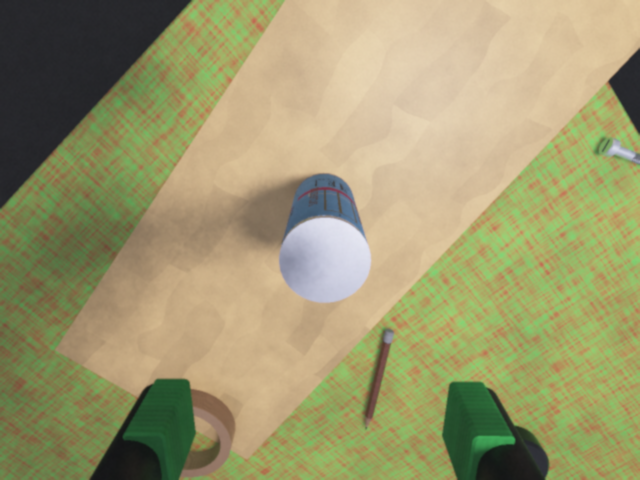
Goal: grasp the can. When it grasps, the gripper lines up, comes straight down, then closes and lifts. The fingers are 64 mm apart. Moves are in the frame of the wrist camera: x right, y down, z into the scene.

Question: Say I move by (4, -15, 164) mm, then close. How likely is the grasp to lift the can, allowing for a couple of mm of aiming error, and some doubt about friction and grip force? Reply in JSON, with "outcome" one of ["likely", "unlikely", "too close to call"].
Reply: {"outcome": "too close to call"}

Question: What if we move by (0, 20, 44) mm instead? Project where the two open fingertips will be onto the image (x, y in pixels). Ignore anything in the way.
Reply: (231, 413) and (407, 415)
